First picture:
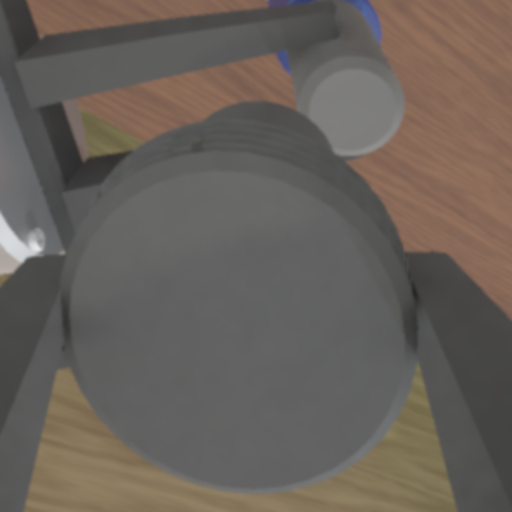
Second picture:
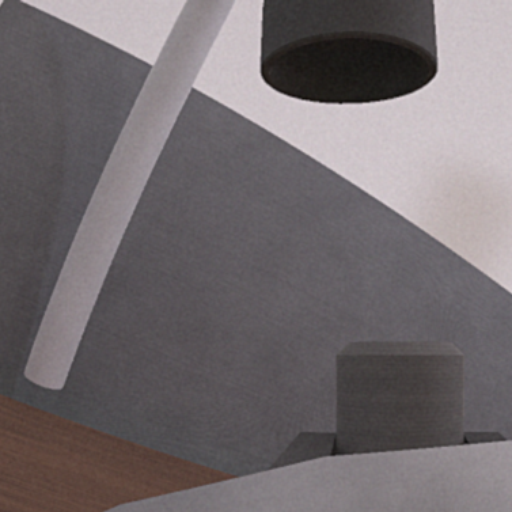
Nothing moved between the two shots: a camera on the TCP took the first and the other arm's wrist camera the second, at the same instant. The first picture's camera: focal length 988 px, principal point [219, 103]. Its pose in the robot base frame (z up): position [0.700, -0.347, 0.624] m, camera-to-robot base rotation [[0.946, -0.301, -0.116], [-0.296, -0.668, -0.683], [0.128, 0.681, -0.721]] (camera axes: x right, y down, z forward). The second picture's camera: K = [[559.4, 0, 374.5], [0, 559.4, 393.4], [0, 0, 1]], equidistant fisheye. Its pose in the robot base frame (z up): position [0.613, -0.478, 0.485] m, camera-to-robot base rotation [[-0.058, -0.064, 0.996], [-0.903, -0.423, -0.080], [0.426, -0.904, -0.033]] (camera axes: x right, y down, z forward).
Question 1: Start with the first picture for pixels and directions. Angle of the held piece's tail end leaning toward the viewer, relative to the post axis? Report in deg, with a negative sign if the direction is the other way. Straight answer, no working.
1
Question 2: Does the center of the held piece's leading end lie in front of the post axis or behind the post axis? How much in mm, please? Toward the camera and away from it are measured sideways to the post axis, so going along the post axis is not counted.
in front, 6.7 mm
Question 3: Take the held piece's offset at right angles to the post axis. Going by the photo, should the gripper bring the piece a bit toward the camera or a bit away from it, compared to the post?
A bit away from the camera, 6.7 mm.
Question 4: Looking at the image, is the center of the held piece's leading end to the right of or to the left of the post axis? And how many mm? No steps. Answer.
left, 18.0 mm
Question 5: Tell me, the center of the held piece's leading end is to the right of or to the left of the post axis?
left
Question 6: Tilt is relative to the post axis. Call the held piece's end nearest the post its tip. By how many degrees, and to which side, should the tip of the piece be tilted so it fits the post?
5° to the left
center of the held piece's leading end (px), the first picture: [258, 175]
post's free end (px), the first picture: [352, 110]
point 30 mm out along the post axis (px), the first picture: [373, 172]
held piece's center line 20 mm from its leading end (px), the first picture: [250, 233]
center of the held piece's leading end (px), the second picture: [349, 74]
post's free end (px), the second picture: [400, 342]
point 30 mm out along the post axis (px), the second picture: [399, 163]
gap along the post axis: 37.6 mm
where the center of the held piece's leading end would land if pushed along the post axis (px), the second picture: [347, 339]
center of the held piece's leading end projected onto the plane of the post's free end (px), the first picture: [253, 97]
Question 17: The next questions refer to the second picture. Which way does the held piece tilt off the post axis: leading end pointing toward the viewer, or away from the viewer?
away
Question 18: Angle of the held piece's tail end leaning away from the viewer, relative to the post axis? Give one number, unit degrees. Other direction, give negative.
-4
